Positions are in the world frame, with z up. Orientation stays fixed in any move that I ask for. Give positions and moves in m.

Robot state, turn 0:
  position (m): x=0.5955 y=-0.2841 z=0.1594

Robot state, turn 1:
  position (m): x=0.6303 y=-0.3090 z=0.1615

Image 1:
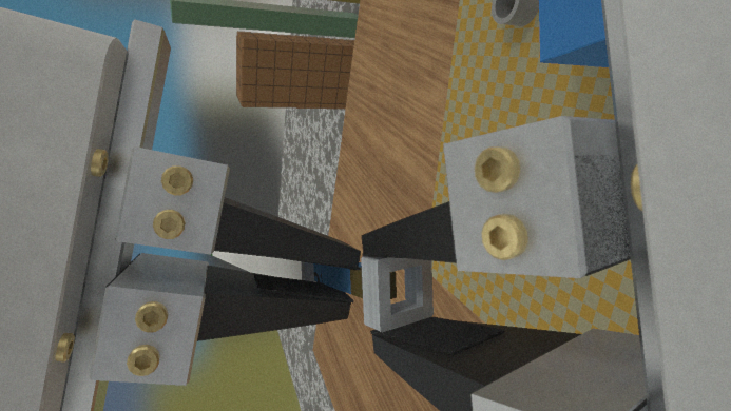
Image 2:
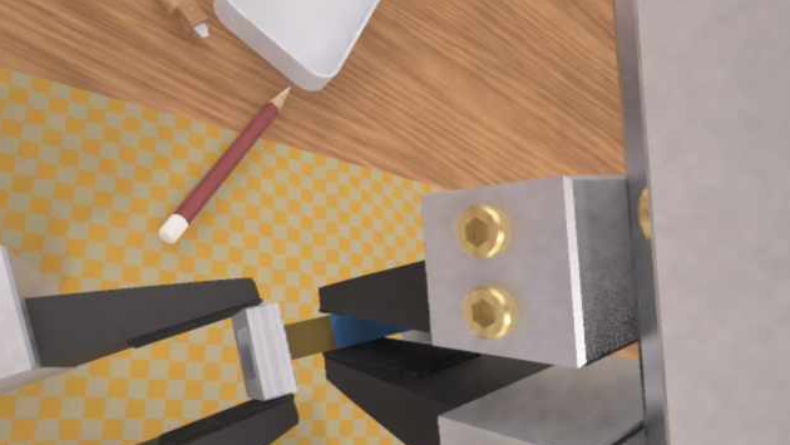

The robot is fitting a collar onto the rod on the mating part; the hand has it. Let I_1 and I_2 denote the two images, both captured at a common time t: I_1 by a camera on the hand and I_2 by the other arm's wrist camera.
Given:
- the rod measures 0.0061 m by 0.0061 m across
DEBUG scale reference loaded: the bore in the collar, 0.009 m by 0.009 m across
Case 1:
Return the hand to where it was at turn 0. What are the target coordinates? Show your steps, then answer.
Now at x=0.6303 y=-0.3090 z=0.1615
Move by x=-0.0348 y=0.0249 z=-0.0021
x: 0.6303 - 0.0348 = 0.5955
y: -0.3090 + 0.0249 = -0.2841
z: 0.1615 - 0.0021 = 0.1594
Final answer: x=0.5955 y=-0.2841 z=0.1594
